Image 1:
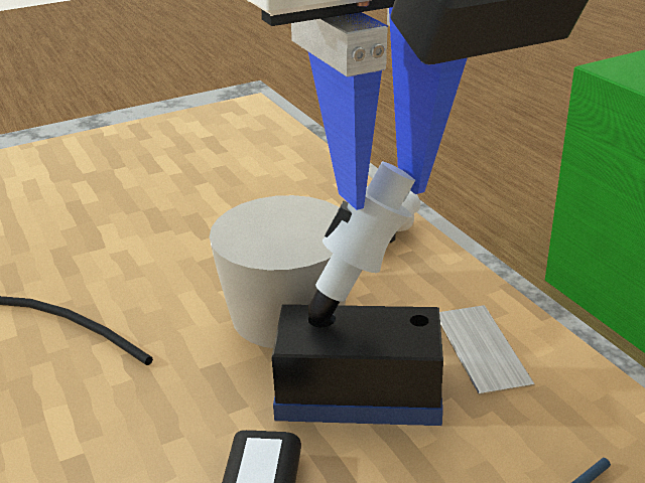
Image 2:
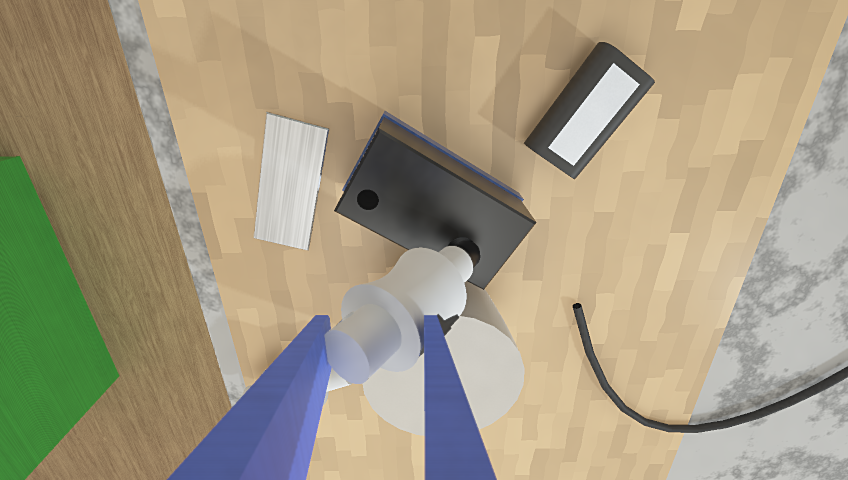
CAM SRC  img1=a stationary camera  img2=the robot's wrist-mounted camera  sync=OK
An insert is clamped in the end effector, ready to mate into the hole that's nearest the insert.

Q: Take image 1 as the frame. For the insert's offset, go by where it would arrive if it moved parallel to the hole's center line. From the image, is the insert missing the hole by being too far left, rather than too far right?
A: Yes
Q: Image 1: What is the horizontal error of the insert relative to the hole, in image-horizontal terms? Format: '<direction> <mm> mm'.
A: left 3 mm
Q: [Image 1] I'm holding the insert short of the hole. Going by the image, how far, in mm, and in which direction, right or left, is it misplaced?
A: 3 mm, left
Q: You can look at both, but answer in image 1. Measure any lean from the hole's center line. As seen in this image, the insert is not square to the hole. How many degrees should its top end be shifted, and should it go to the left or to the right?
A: 30 degrees, to the left
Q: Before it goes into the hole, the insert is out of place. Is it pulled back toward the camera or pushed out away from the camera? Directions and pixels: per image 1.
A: Pulled back
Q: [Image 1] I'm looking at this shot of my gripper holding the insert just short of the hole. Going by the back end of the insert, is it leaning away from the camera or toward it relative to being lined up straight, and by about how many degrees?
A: Away from the camera, 14°
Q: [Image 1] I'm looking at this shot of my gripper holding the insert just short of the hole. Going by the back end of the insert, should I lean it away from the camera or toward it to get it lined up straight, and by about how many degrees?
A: Toward the camera, 14°
